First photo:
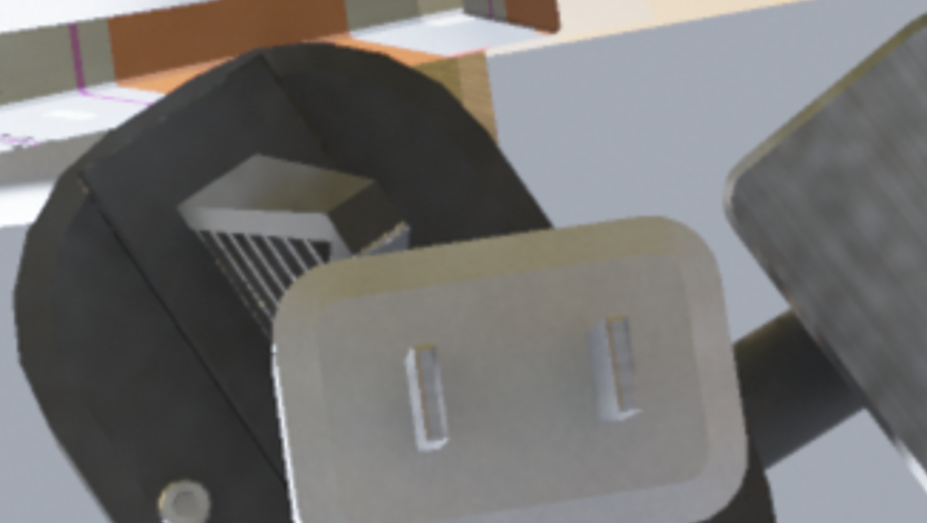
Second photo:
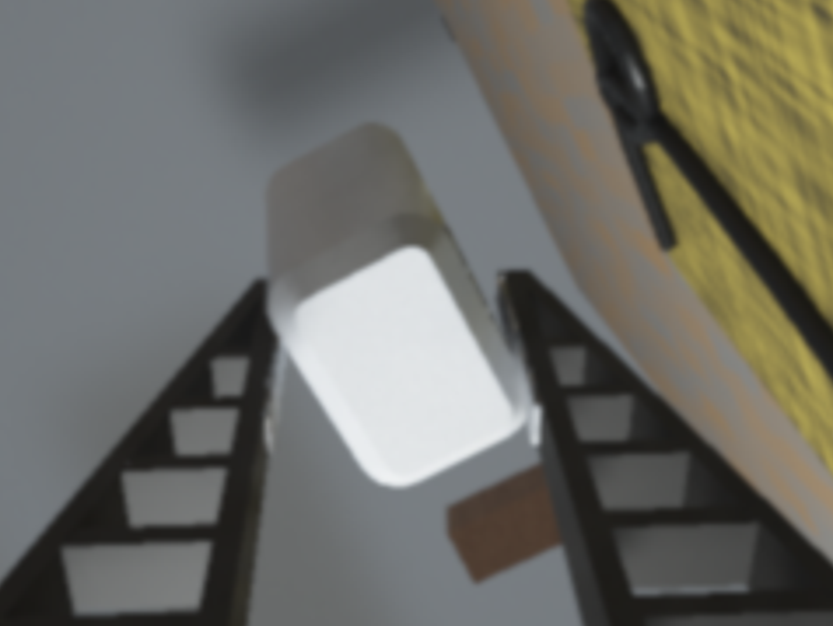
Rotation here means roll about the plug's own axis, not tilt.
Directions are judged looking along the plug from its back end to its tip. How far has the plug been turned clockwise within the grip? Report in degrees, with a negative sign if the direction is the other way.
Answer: -25.9
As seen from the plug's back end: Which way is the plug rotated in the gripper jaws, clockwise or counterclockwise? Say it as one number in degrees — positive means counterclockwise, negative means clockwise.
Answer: 25.9
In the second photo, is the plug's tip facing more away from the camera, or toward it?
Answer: away
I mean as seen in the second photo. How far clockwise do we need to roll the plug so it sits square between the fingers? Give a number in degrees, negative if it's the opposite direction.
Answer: 25.9
